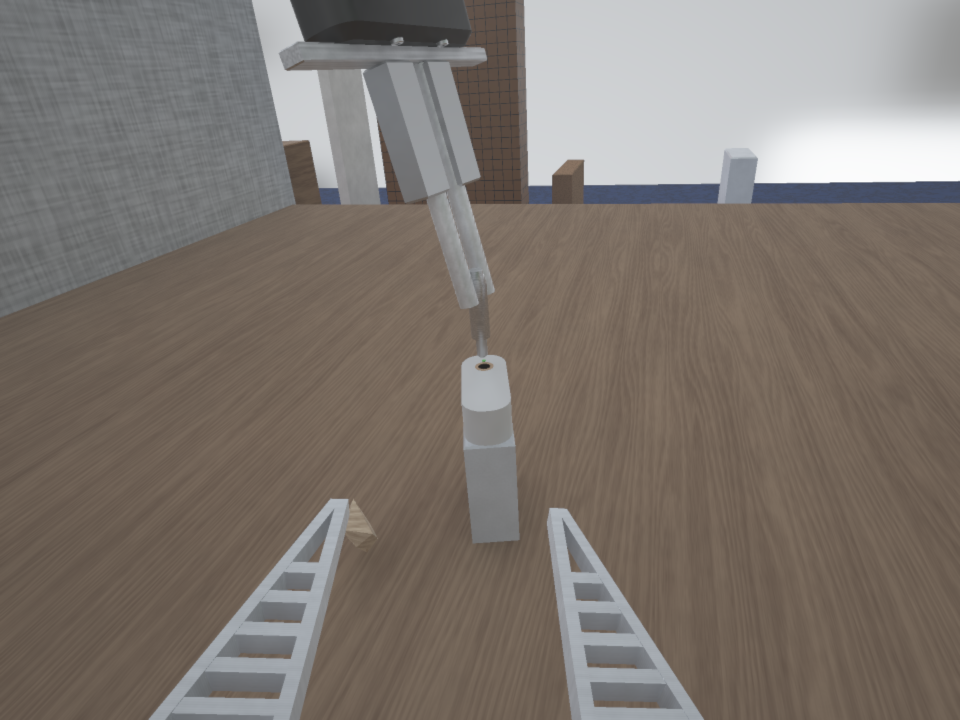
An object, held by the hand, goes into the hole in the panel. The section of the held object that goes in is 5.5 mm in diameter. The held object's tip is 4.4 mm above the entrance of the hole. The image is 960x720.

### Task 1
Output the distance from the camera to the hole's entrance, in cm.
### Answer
28.0 cm
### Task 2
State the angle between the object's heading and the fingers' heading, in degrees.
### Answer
14.4
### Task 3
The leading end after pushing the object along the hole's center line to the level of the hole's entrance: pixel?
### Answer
(483,363)
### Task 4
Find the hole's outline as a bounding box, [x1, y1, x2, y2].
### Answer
[478, 363, 490, 369]
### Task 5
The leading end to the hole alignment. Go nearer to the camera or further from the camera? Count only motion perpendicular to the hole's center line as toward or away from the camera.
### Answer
nearer
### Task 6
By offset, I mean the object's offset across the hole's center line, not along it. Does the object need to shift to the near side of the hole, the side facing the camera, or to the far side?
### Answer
near
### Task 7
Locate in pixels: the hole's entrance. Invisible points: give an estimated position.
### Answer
(484,366)
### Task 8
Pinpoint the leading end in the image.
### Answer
(482,355)
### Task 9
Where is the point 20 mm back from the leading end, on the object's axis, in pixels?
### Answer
(479,319)
